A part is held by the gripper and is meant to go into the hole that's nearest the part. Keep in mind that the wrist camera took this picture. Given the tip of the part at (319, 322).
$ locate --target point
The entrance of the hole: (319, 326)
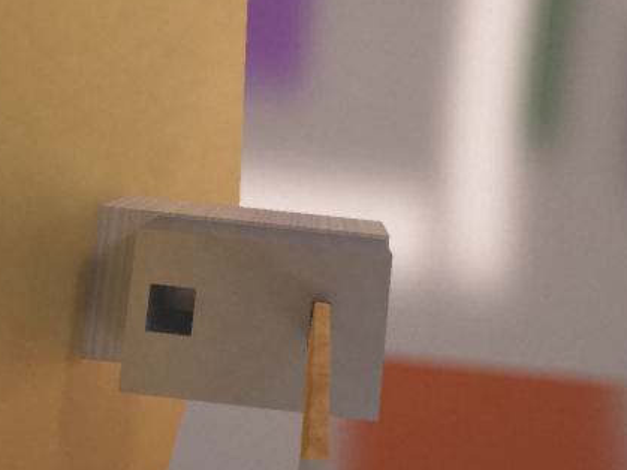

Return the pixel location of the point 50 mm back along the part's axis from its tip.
(313, 452)

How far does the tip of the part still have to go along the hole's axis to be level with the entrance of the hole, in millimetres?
1.9 mm

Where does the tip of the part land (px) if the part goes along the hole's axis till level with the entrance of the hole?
(319, 320)

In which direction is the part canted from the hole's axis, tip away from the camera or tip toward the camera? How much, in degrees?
toward, 11°

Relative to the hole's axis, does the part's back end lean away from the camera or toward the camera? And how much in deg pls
away, 11°

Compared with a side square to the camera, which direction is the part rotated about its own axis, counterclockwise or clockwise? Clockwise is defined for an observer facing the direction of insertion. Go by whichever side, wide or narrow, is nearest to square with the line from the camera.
clockwise

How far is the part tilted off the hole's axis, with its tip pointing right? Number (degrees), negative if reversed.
1

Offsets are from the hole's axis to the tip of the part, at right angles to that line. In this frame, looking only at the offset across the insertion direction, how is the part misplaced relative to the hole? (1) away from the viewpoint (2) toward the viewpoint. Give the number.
2

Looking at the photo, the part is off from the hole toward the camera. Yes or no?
Yes

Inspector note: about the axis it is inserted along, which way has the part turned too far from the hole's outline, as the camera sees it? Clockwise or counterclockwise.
clockwise
